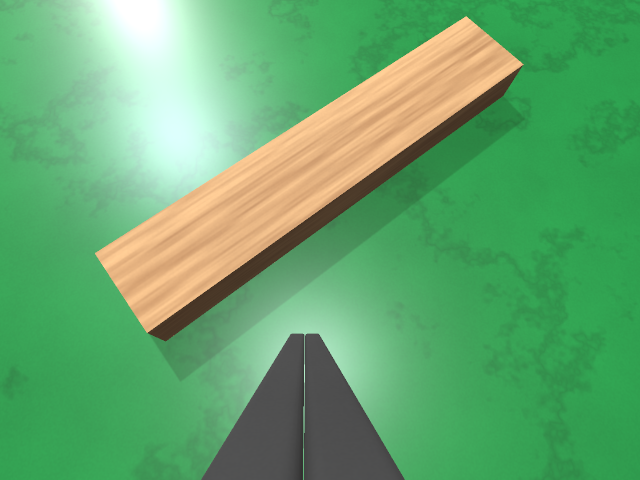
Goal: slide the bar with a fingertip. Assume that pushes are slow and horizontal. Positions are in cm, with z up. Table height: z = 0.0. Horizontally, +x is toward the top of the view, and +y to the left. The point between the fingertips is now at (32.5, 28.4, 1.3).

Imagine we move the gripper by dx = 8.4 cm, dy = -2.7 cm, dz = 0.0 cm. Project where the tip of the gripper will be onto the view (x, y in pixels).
(379, 115)

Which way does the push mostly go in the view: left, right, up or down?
up

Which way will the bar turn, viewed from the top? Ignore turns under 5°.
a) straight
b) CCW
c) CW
b
